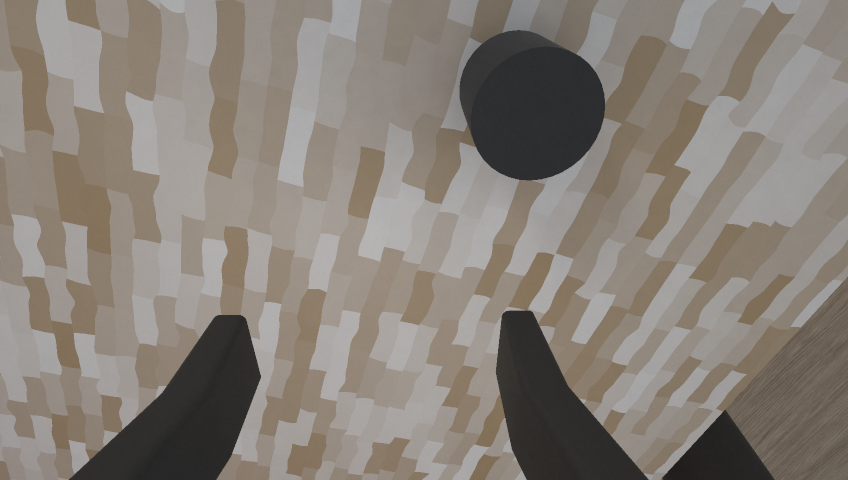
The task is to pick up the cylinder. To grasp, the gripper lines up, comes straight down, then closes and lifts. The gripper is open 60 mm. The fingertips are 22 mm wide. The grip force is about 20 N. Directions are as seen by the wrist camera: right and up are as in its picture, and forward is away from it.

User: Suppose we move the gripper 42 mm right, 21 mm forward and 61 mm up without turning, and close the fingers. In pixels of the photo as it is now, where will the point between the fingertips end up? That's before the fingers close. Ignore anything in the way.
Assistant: (527, 119)

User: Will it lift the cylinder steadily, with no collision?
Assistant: Yes.

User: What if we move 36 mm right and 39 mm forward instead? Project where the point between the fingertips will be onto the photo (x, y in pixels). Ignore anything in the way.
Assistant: (497, 319)

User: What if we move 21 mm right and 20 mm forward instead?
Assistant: (454, 331)

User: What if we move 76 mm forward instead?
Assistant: (395, 304)
